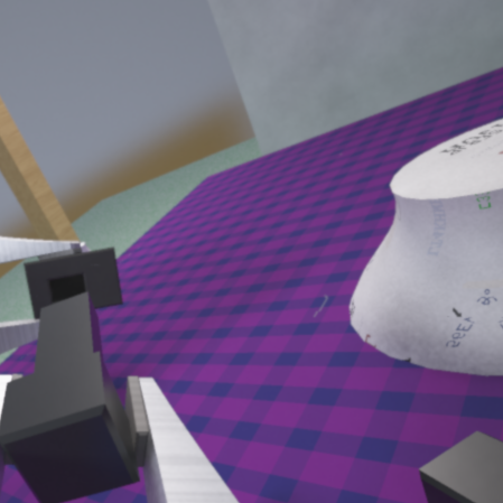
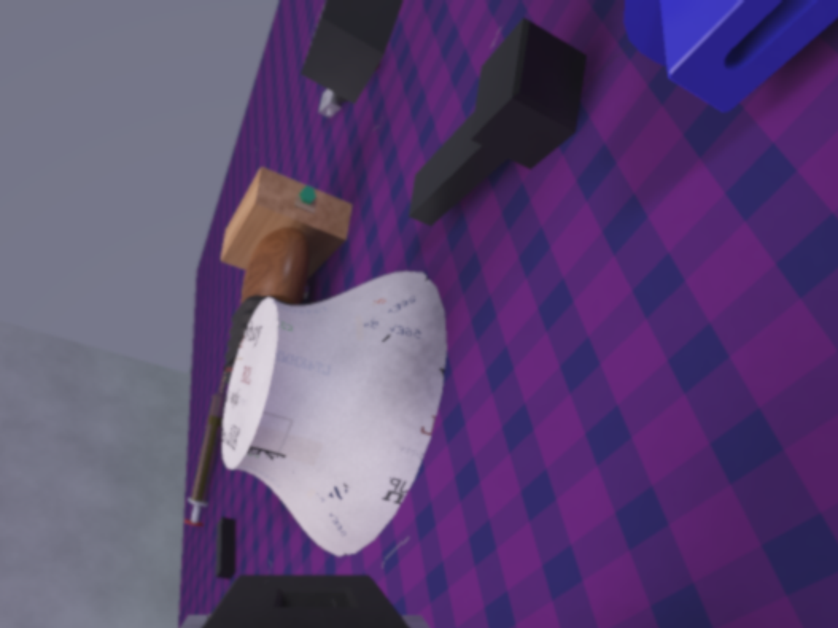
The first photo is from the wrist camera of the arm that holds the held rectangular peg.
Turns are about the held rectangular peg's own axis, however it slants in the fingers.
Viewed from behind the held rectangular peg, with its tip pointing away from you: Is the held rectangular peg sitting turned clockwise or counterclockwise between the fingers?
counterclockwise
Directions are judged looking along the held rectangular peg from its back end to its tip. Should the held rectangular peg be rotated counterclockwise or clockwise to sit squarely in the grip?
clockwise
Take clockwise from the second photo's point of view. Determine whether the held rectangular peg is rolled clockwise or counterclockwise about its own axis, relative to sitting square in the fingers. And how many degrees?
22 deg clockwise
